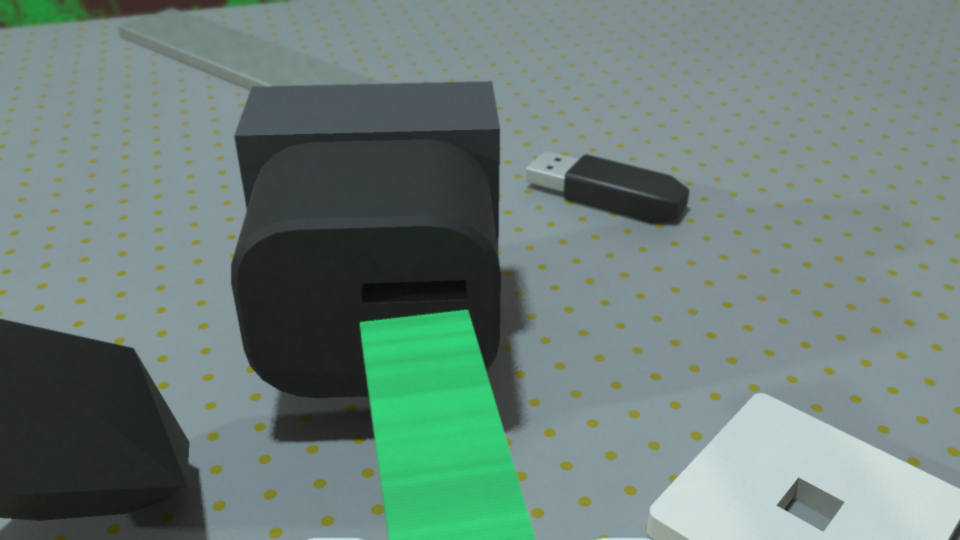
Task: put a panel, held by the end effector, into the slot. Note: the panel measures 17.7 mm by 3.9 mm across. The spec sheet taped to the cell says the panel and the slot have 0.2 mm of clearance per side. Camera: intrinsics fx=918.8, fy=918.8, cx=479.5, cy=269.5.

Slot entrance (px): (414, 292)
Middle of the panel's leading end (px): (414, 324)
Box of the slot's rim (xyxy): [360, 280, 467, 304]
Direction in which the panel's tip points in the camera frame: [-0.19, -0.56, 0.81]
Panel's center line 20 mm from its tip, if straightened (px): (414, 409)
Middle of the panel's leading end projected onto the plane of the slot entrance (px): (414, 292)

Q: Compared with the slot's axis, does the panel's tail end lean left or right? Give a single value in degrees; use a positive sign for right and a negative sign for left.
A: 8

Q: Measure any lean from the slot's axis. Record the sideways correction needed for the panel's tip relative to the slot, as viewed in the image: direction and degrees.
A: Right, 8°

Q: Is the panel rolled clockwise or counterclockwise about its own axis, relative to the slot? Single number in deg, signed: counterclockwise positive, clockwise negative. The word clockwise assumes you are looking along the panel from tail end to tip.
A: 0
